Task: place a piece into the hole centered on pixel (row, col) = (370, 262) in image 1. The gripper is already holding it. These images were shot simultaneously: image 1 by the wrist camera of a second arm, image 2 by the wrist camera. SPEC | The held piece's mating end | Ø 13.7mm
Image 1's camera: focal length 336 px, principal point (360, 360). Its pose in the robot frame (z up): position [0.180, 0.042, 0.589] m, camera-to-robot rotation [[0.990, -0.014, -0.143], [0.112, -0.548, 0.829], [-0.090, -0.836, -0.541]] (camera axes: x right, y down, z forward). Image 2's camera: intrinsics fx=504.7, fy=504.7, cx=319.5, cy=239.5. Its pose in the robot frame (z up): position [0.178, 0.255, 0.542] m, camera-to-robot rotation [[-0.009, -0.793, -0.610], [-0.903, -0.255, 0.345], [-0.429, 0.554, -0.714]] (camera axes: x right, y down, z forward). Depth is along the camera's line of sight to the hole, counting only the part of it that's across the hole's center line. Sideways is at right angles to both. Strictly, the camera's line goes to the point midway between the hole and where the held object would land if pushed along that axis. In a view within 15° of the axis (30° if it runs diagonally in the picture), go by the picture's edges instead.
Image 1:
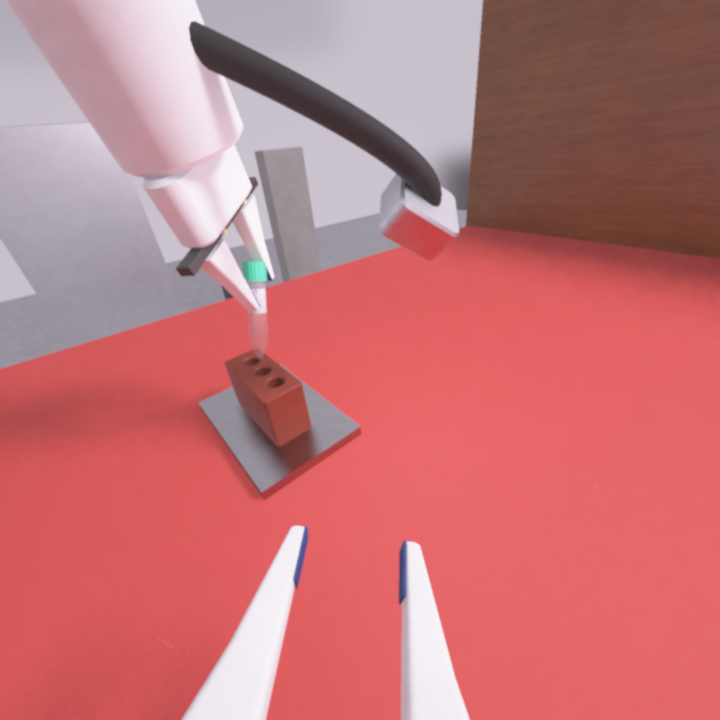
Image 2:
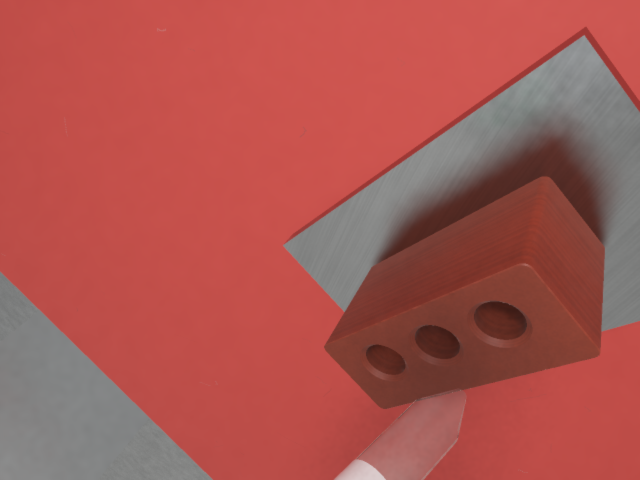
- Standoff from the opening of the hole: 2.0 cm
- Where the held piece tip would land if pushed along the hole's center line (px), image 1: (266, 378)
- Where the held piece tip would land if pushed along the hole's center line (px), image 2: (476, 341)
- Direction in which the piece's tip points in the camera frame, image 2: [0.71, -0.39, 0.59]
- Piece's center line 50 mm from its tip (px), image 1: (256, 294)
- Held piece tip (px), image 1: (260, 358)
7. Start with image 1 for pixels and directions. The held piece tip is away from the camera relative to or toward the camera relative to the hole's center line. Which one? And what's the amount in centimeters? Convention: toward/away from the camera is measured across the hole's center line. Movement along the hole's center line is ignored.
Toward, 1.4 cm
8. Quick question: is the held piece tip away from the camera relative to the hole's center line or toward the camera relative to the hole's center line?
Toward
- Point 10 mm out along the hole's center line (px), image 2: (426, 369)
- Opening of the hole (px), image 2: (435, 346)
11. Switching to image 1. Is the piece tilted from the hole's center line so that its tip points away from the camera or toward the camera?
Toward
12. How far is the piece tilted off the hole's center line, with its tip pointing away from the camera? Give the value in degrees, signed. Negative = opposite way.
-16
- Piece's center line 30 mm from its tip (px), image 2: (391, 467)
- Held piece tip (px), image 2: (460, 394)
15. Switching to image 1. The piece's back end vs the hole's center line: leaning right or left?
Right
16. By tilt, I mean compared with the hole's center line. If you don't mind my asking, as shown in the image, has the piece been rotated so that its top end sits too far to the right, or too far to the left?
Its top end sits 12° too far to the right.
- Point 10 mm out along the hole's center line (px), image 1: (259, 361)
